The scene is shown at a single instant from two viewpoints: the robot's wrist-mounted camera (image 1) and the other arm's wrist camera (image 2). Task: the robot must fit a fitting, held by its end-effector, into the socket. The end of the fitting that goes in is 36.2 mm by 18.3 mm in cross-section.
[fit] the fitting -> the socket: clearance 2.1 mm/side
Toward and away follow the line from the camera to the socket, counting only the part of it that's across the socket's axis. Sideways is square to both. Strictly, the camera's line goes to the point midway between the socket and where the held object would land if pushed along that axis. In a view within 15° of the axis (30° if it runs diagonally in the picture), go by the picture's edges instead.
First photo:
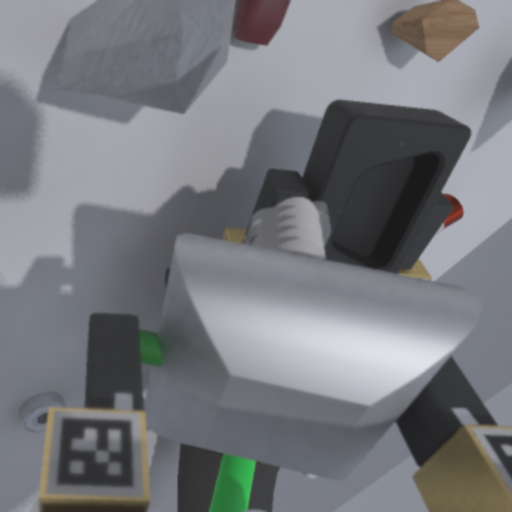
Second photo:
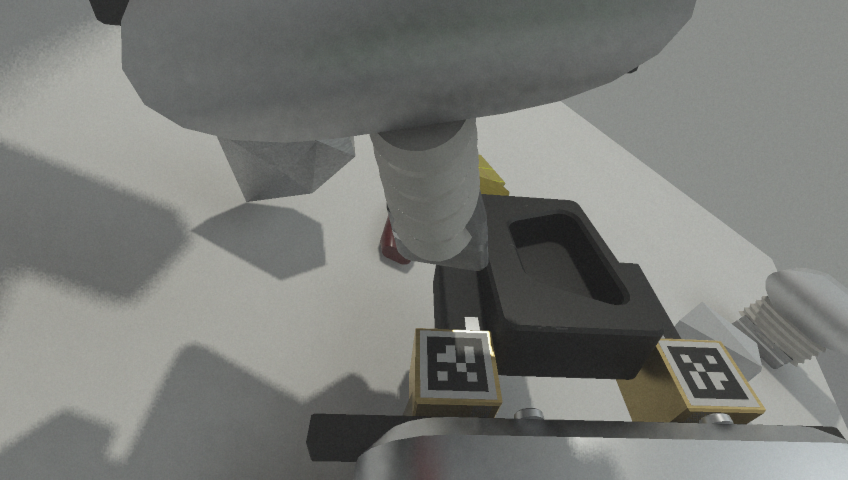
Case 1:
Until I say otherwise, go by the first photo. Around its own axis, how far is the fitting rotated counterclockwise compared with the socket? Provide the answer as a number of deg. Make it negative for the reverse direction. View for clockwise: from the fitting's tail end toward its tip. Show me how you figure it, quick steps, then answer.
Across its tip, its midline runs from (245, 241) to (304, 252)
Matched to the socket, that would run from (245, 240) to (304, 253)
So it's rolled about 1° counterclockwise
Final answer: 1
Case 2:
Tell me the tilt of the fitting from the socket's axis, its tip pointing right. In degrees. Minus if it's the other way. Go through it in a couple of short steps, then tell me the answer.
Tip at (274, 247)
50 mm back along its center line: (276, 379)
If it were straight, that would be at (340, 368)
The difference has a component of 56.9 px left
At about 4.68 px/mm, that's 56.9 / 4.68 = 12.2 mm
Its tail end leans asin(12.2 / 50) = 14° that way, so its tip points right
Final answer: 14
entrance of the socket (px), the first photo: (380, 215)
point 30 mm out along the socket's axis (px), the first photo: (432, 268)
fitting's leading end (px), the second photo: (437, 220)
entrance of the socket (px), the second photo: (557, 247)
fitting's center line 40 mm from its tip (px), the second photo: (409, 33)
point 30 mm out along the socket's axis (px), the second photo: (595, 142)
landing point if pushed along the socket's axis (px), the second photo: (432, 258)
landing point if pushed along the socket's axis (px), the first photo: (264, 228)
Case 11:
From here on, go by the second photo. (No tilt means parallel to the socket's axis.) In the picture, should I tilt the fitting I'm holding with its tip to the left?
Yes
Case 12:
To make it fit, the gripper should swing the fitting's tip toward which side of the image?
Left
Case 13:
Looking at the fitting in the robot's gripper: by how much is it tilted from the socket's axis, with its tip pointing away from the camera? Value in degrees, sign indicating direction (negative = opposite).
11
